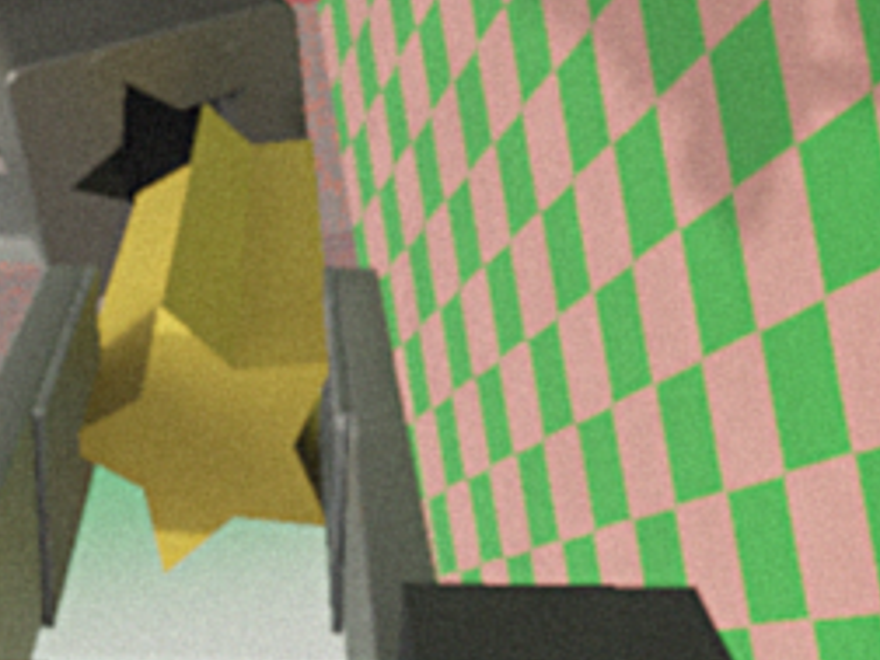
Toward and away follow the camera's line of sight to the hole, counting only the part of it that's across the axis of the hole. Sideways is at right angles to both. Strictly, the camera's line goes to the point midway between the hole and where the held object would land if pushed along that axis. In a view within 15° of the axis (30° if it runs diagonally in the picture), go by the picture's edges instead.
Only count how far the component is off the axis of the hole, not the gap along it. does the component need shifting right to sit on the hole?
no

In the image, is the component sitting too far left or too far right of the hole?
Right

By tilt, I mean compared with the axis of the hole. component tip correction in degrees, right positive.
-8

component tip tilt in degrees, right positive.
8

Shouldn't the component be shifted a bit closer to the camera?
Yes

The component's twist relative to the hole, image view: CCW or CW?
CW

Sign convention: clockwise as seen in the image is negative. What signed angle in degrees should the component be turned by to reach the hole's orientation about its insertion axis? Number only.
9

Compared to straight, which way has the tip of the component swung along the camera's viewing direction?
Away from the camera

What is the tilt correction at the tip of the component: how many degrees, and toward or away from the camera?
24° toward the camera

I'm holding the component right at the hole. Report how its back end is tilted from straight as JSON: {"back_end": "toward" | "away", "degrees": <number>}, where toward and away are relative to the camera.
{"back_end": "toward", "degrees": 24}
